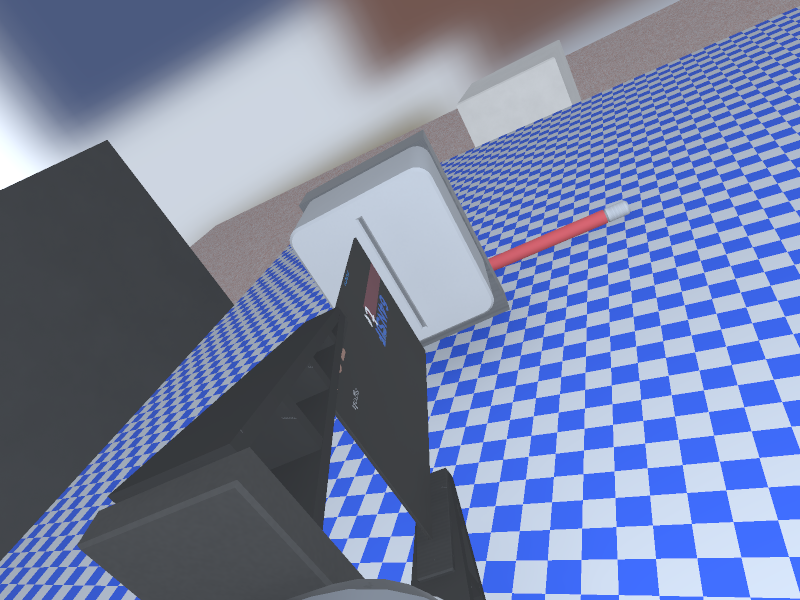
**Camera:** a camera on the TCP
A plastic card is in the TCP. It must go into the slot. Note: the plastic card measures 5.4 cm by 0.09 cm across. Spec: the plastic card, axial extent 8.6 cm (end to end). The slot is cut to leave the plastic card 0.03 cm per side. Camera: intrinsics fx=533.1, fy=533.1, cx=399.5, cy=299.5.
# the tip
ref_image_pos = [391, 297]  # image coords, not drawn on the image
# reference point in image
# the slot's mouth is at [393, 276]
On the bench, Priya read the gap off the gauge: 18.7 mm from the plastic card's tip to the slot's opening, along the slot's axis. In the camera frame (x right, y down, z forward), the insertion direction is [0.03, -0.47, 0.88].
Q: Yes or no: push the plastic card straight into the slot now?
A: Yes. It's lined up and straight, so push it straight in.
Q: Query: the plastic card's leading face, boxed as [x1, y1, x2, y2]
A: [355, 240, 424, 349]
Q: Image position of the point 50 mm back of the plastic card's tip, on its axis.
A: [385, 377]
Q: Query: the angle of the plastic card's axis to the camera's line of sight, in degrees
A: 28°
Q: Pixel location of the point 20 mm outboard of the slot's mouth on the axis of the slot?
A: [391, 299]
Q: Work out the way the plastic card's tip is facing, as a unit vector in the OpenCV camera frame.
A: [0.02, -0.47, 0.88]
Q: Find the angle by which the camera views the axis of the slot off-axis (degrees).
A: 25°
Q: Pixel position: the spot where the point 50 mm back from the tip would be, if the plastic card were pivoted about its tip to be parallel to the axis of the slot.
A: [384, 377]
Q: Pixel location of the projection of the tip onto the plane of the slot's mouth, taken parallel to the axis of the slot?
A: [393, 276]
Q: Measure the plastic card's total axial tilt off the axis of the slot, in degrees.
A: 0°
